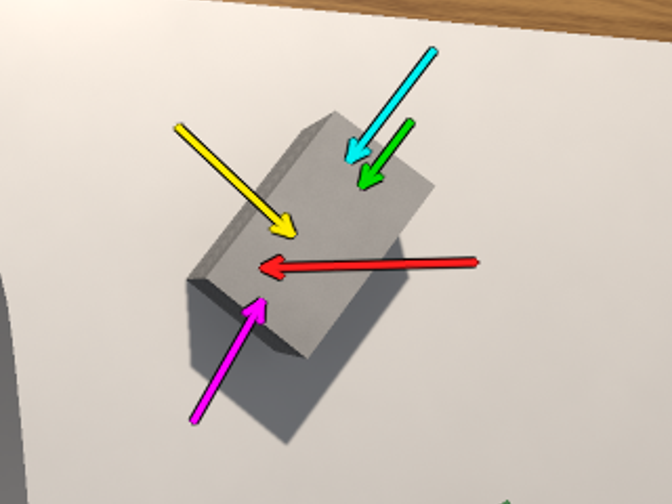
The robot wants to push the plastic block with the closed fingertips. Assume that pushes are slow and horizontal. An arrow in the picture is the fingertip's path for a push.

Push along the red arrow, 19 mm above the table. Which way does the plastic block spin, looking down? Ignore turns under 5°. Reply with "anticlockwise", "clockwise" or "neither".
clockwise
